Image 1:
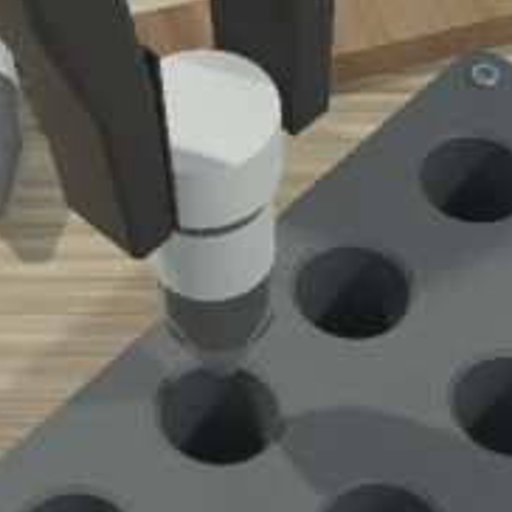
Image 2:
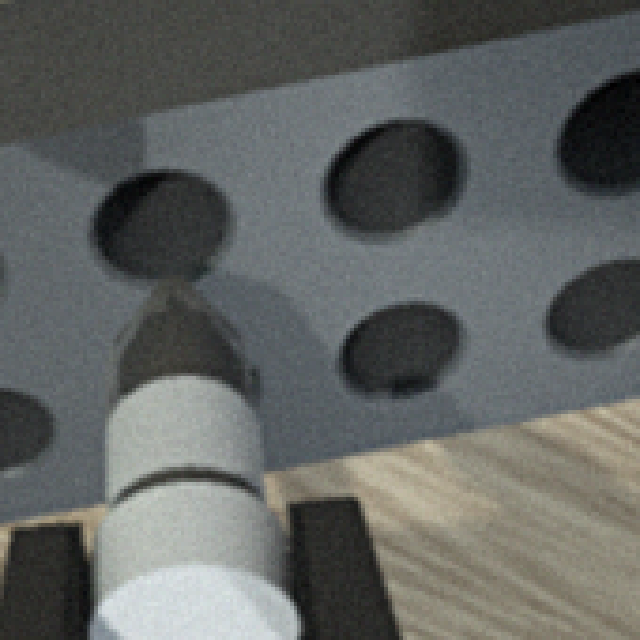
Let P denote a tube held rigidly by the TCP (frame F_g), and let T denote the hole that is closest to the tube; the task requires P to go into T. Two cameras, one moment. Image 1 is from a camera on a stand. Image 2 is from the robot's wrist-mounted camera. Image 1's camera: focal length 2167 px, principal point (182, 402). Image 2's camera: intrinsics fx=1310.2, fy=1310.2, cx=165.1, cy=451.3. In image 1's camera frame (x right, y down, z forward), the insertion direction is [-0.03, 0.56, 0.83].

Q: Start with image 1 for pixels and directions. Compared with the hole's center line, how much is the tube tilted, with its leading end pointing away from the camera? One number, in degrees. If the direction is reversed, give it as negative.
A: 1
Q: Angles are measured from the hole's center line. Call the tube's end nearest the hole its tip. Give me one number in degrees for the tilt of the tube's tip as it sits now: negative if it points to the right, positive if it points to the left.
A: -6°
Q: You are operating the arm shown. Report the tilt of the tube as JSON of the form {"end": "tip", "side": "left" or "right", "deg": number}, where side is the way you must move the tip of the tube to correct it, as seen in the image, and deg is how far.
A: {"end": "tip", "side": "left", "deg": 6}
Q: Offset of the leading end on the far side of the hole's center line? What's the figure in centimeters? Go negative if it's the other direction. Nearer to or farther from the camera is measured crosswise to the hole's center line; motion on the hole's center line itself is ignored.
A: 0.01
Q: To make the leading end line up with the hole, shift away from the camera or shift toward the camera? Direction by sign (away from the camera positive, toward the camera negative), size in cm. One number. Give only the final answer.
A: -0.01
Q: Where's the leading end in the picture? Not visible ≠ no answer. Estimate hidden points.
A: (223, 364)
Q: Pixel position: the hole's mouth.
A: (220, 410)
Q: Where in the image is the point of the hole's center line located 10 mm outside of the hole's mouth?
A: (223, 367)
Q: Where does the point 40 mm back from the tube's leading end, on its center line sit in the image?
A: (204, 166)
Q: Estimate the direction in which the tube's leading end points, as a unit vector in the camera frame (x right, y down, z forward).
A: [0.07, 0.55, 0.83]
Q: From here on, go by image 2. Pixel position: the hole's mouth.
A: (162, 231)
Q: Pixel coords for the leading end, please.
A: (173, 288)
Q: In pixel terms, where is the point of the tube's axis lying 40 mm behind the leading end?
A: (189, 551)
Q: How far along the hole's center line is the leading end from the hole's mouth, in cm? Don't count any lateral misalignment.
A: 1.06 cm
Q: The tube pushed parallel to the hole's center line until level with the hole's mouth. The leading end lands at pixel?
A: (163, 231)
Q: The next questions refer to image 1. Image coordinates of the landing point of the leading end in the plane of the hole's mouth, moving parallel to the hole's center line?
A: (220, 409)
